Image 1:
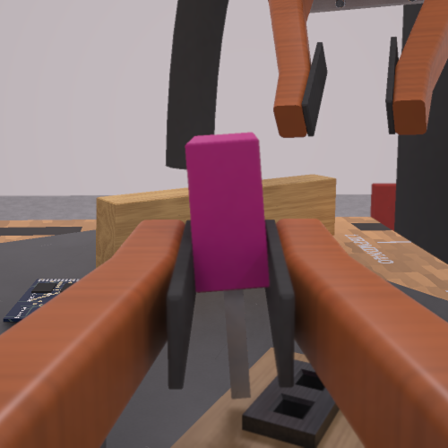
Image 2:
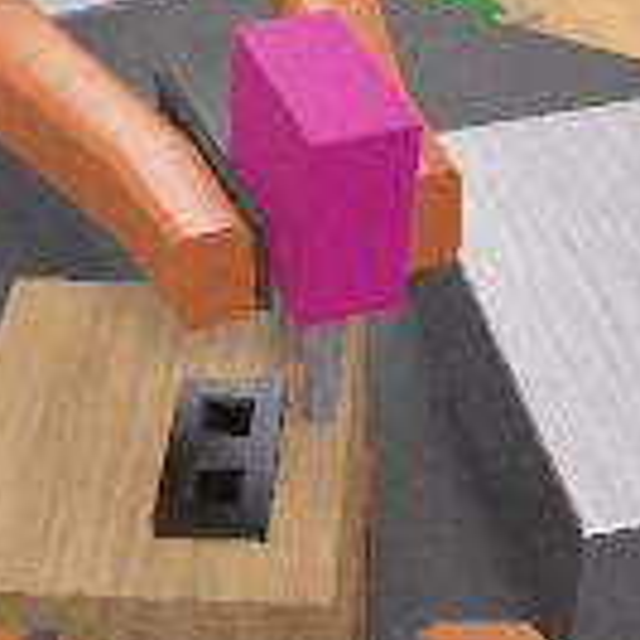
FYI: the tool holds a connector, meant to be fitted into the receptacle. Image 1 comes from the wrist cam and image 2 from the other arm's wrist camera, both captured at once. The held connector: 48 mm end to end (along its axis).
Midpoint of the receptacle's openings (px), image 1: (302, 392)
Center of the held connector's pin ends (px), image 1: (240, 379)
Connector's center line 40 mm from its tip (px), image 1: (225, 178)
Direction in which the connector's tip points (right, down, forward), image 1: [0.07, 1.00, 0.03]
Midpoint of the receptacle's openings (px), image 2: (220, 447)
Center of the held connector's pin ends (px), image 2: (301, 384)
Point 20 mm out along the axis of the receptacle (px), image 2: (208, 333)
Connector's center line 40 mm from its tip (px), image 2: (320, 132)
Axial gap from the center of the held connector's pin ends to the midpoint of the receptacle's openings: 3.9 mm
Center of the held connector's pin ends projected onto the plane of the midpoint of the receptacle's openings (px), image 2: (302, 405)
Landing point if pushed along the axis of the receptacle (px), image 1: (240, 398)
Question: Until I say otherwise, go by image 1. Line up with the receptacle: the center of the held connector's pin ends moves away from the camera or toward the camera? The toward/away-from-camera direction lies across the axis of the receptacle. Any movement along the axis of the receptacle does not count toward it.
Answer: Away
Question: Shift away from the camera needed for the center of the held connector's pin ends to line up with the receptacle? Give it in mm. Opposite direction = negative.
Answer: 3.9
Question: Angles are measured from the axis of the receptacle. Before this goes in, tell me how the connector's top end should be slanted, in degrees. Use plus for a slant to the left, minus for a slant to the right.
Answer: -6°
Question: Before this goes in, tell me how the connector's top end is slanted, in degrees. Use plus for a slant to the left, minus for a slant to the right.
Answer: +6°
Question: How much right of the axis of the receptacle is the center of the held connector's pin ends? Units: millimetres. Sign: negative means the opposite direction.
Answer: -12.4
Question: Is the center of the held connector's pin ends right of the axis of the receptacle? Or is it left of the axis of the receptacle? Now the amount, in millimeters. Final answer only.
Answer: Left, 12.4 mm
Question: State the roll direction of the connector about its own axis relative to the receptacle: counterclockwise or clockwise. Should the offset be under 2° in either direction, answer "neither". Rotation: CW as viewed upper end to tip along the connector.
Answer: Counterclockwise
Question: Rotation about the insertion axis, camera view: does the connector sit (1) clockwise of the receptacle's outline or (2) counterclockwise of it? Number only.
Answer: 2
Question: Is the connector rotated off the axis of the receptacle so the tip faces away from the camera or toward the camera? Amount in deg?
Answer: Toward, 1°
